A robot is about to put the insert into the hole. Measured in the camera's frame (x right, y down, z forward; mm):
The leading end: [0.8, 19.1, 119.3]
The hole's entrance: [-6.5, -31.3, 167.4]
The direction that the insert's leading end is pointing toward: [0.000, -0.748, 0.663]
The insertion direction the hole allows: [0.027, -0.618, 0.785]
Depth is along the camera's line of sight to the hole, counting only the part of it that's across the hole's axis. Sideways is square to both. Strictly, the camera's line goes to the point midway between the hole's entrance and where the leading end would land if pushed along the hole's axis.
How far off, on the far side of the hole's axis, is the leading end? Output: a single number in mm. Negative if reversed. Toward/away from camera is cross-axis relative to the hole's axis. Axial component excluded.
9.1
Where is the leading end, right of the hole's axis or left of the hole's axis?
Right
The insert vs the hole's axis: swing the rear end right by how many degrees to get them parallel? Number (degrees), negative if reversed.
-2
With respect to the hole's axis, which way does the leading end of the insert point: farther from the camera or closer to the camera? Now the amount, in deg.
Closer, 10 degrees
